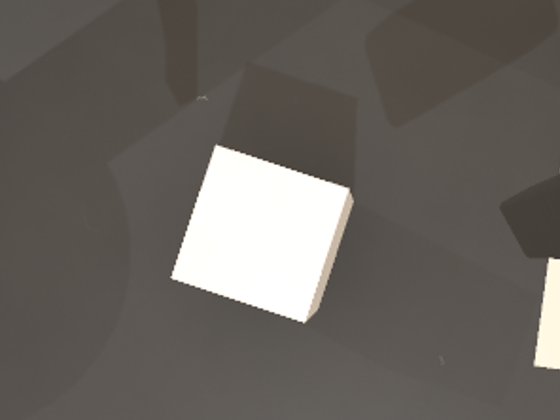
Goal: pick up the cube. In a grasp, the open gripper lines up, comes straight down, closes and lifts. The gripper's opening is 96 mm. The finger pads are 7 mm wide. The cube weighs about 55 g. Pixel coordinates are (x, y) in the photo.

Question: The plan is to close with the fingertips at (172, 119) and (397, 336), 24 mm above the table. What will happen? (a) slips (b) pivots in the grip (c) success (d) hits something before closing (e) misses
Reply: c
